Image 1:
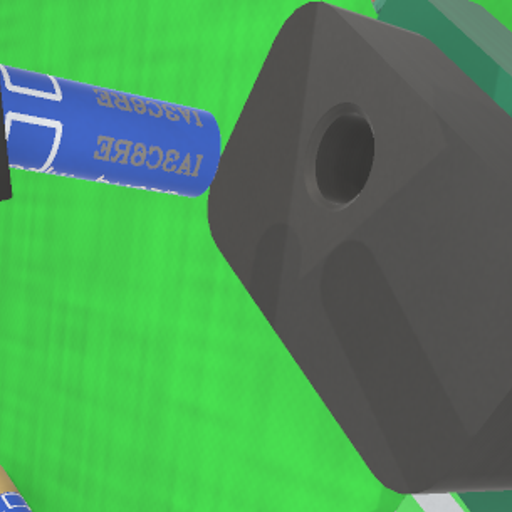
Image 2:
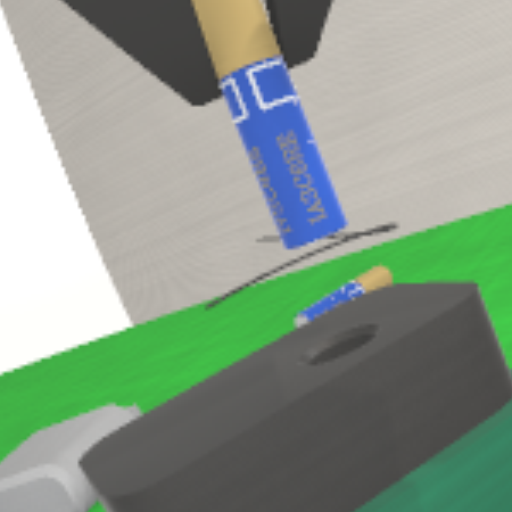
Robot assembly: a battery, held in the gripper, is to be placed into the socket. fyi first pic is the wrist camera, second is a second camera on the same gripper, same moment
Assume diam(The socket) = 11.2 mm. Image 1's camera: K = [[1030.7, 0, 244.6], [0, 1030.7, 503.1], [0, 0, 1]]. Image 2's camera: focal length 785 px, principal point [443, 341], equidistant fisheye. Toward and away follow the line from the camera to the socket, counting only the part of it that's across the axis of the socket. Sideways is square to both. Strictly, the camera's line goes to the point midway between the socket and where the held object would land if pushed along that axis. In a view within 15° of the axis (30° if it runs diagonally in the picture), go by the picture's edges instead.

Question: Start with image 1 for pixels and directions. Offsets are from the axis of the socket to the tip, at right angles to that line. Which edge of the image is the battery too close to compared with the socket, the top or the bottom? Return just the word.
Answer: bottom
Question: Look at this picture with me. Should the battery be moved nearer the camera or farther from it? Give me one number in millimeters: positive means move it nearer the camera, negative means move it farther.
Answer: +8.7 mm
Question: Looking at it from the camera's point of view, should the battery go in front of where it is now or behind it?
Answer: front
